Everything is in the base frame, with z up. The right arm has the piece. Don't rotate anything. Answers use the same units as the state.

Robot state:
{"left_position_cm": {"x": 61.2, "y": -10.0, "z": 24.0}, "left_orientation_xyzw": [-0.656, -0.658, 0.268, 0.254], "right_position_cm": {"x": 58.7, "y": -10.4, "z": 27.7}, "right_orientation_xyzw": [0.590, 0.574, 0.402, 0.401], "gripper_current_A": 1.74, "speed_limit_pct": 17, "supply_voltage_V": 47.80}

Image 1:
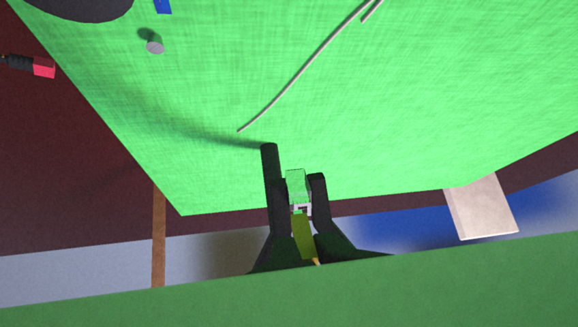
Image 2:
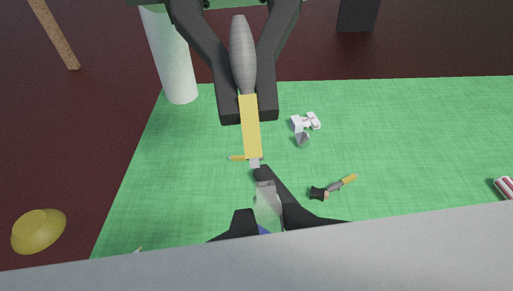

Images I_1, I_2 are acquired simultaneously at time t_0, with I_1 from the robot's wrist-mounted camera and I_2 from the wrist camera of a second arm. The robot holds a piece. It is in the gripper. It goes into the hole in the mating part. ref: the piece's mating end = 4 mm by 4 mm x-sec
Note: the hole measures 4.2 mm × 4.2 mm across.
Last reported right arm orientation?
[0.590, 0.574, 0.402, 0.401]
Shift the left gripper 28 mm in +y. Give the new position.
{"x": 61.2, "y": -7.2, "z": 24.0}
